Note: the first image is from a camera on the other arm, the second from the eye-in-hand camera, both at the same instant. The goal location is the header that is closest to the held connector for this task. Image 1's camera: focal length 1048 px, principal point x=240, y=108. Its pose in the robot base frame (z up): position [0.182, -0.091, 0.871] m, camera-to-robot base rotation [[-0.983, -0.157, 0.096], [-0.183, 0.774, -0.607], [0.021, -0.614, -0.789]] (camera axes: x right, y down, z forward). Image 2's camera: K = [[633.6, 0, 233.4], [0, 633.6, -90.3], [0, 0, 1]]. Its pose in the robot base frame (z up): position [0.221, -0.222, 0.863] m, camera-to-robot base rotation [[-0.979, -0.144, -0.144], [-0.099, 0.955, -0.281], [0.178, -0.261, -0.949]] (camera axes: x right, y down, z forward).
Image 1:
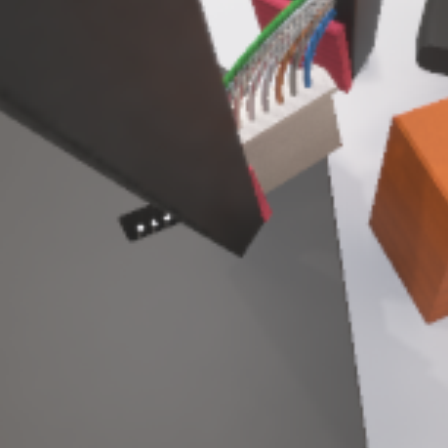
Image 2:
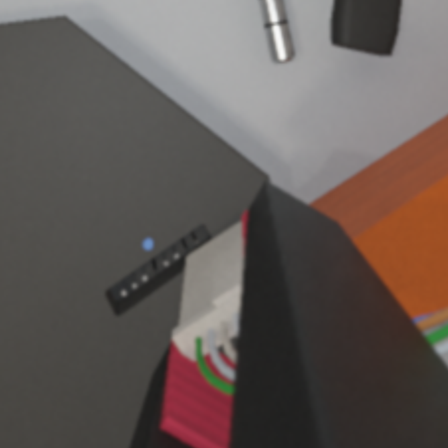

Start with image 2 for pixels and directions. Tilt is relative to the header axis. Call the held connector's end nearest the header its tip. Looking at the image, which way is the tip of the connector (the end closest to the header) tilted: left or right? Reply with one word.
right

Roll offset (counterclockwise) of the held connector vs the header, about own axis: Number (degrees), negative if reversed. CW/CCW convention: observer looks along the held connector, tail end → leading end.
3

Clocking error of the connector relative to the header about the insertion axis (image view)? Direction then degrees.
CCW 3 deg

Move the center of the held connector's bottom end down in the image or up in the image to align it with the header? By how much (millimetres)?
6 mm down

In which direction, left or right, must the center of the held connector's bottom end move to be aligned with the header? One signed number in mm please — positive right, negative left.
-16

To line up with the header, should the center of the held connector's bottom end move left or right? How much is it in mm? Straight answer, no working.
16 mm left

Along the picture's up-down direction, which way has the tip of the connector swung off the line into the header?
Upward

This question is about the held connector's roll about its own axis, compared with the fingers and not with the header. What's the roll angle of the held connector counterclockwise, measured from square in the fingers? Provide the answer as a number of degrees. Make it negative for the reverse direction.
-27
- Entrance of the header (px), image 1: x=186, y=204
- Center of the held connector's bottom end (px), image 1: x=279, y=169
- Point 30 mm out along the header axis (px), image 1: x=182, y=97
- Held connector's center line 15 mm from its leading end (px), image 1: x=268, y=138
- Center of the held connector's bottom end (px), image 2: x=238, y=236
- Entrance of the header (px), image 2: x=161, y=269
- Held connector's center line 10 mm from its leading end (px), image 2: x=239, y=262
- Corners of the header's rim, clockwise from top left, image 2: x=103, y=291, x=203, y=222, x=217, y=247, x=116, y=318
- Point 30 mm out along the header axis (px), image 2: x=174, y=320
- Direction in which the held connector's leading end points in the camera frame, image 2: [-0.01, 0.00, 1.00]
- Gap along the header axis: 4 mm
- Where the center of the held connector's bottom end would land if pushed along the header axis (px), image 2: x=235, y=232
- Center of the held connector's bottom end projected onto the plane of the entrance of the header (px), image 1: x=278, y=181

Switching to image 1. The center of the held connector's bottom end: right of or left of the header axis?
Right
